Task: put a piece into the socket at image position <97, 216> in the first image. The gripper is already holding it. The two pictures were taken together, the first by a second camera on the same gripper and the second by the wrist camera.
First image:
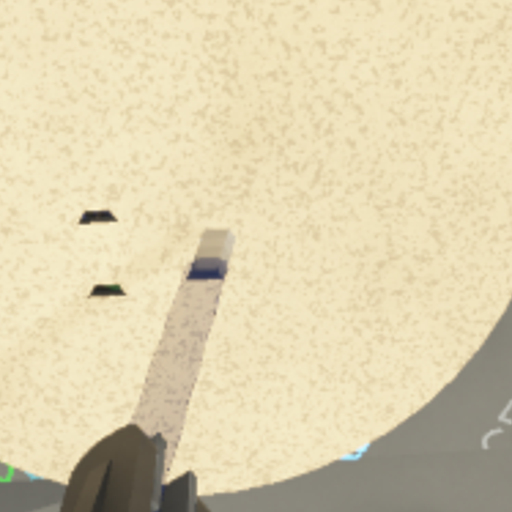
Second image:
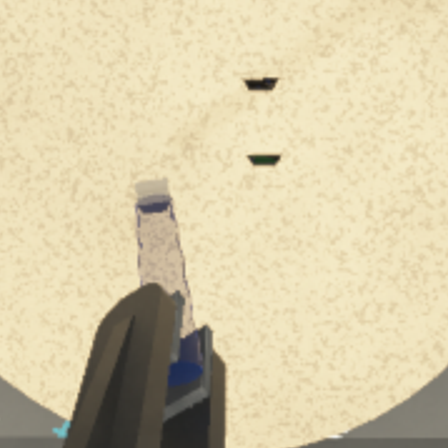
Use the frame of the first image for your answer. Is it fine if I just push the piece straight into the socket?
Not yet. Swing the piece's back end 11° right, pivoting on its tip. Twist it 4° clockwise, as seen from its back end. Move the piece 22.4 mm left and 3.2 mm to the far side. Then push it straight in.
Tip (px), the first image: (217,233)
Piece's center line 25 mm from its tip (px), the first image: (195,303)
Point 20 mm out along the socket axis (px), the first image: (91,267)
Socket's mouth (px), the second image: (264,160)
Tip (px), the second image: (151,184)
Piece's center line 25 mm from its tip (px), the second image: (156,224)
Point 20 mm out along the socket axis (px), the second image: (259,187)
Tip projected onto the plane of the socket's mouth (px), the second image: (160,168)
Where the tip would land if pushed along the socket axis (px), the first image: (214,203)
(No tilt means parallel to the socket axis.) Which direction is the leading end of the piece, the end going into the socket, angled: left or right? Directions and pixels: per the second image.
left
